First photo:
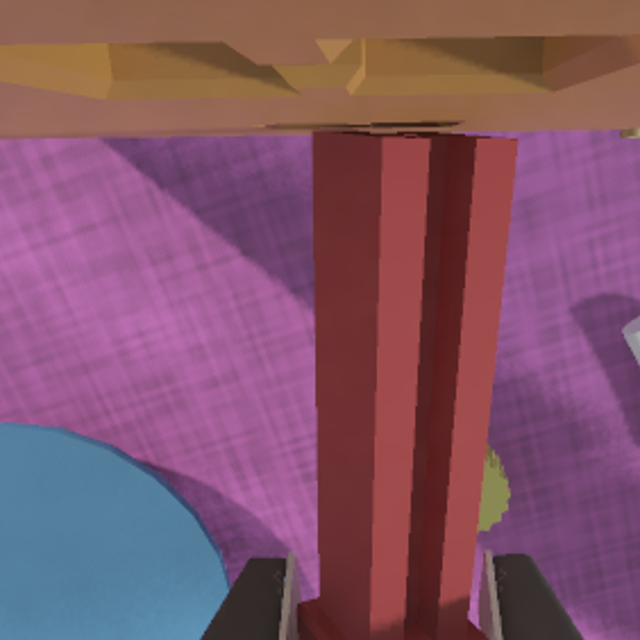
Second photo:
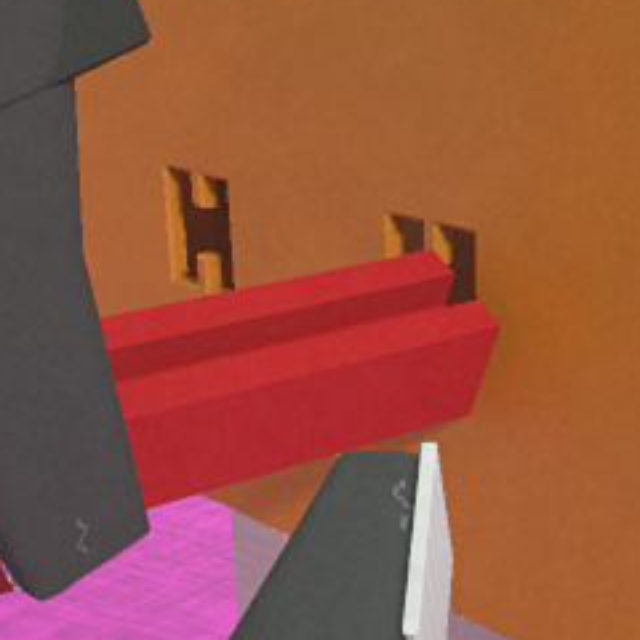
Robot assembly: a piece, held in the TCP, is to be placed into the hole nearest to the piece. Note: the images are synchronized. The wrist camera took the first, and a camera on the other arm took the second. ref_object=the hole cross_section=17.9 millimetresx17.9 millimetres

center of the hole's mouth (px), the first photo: (360, 125)
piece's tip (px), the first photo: (412, 134)
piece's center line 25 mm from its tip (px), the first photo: (401, 369)
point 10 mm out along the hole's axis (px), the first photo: (363, 234)
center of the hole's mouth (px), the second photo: (430, 291)
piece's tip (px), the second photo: (451, 332)
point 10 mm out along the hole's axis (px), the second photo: (369, 303)
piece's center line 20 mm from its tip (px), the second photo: (321, 365)
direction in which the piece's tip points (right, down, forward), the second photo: [0.74, -0.25, 0.62]
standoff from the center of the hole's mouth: 1 mm
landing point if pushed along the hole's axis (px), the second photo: (455, 331)
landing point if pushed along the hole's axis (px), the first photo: (412, 126)

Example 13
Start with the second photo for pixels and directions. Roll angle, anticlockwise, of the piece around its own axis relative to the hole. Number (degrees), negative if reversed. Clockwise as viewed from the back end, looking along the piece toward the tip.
-29

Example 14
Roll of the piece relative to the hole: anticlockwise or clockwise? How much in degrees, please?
29 deg clockwise

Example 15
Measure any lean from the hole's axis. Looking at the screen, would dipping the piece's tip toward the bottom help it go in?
Yes

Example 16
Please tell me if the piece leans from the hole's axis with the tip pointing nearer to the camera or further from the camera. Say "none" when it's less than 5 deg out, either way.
none

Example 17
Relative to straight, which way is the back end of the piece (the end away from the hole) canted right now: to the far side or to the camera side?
Far side

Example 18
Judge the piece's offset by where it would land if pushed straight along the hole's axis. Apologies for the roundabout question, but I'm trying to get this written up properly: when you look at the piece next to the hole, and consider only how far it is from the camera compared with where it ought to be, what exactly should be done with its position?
Move it farther from the camera

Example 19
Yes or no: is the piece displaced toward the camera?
Yes

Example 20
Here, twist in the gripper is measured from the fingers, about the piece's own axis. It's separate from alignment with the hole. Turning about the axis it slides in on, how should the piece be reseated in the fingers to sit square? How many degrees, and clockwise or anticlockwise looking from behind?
29 degrees anticlockwise

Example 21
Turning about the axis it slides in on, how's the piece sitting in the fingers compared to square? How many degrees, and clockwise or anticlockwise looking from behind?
29 degrees clockwise

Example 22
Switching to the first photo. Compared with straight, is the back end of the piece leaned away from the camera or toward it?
Away from the camera
